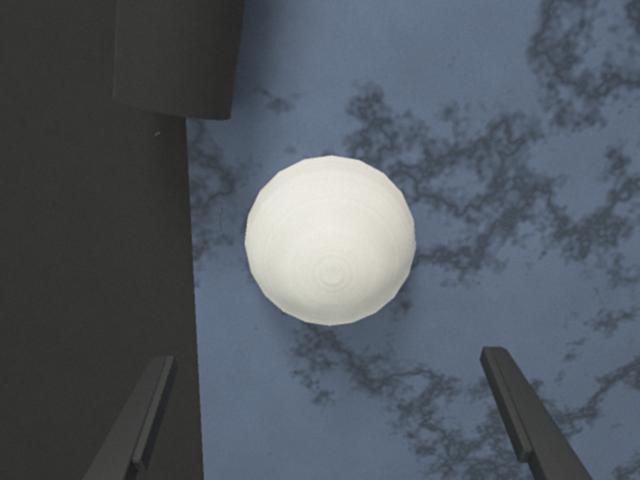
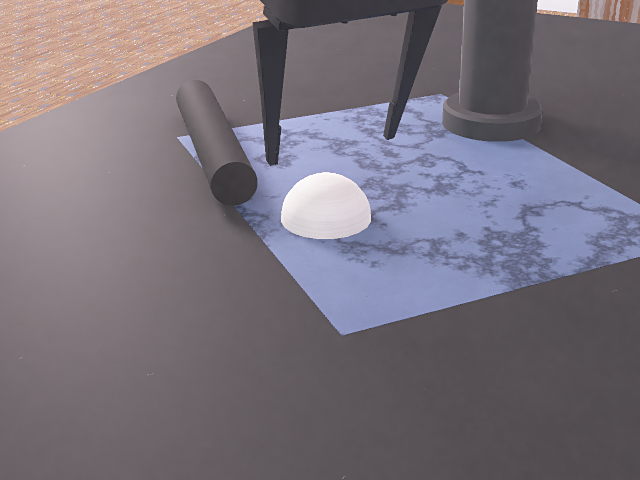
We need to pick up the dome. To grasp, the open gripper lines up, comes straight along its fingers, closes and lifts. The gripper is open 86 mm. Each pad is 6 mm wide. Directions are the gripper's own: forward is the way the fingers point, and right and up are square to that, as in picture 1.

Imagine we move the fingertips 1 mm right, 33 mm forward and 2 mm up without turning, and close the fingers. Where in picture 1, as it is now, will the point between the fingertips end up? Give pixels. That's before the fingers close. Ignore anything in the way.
(328, 276)

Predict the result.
It slips out of the fingers as they lift.

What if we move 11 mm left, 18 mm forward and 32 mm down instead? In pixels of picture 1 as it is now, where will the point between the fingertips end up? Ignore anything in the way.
(297, 377)

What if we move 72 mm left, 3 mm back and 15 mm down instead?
(88, 404)

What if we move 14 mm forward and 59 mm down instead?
(330, 430)

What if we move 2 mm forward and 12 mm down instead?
(328, 376)
